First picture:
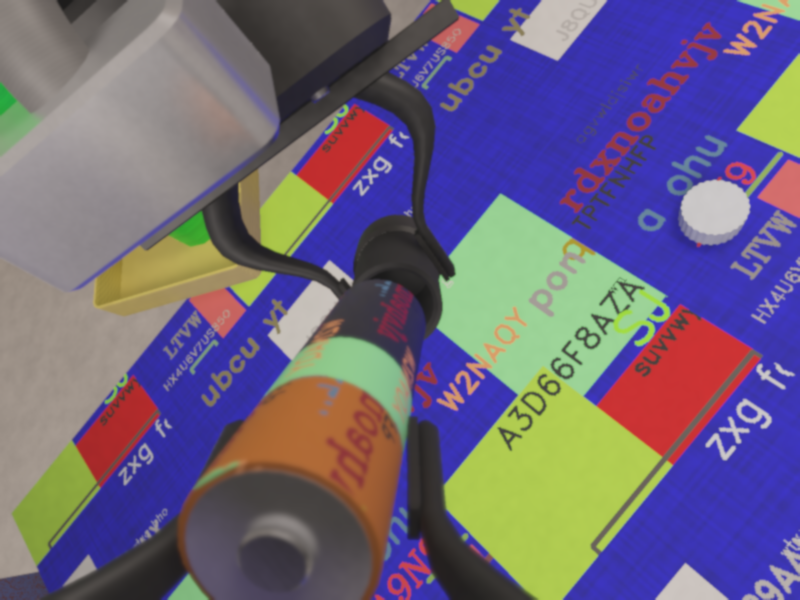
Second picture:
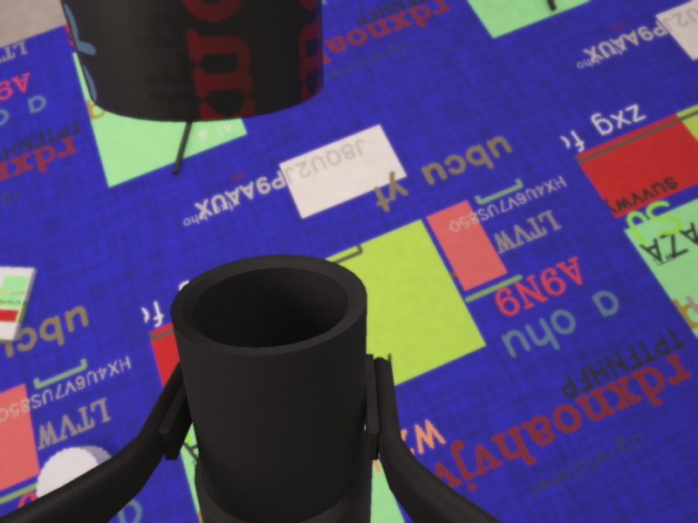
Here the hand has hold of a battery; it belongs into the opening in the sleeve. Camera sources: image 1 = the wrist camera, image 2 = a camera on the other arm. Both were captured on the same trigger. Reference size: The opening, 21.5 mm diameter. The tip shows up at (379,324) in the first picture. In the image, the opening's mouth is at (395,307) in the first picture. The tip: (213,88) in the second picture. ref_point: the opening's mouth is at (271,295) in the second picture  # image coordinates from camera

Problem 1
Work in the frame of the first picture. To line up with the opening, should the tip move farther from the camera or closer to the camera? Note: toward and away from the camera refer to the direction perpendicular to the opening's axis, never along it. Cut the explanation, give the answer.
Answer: Farther
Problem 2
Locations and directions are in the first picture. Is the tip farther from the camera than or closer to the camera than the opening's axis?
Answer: Closer
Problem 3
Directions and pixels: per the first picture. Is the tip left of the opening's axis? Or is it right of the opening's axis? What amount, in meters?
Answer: Left, 0.004 m
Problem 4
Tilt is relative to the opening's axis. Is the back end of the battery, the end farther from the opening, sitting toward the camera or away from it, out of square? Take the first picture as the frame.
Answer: Toward the camera
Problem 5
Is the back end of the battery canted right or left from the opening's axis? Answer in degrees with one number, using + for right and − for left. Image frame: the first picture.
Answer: -6
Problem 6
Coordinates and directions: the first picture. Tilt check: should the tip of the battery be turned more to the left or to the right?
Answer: left
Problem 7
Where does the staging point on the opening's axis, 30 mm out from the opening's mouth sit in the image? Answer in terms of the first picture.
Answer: (393,361)
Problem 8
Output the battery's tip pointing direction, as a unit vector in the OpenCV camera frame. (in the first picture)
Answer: [0.11, -0.28, 0.95]
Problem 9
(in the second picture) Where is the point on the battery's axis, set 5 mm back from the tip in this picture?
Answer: (204,30)
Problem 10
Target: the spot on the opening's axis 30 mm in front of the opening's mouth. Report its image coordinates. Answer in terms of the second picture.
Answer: (251,60)
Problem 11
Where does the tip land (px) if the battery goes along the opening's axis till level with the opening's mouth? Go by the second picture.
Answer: (243,332)
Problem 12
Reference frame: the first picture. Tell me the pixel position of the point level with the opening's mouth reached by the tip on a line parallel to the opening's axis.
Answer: (383,278)
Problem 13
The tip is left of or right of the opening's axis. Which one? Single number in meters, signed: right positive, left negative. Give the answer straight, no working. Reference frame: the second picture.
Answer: -0.004
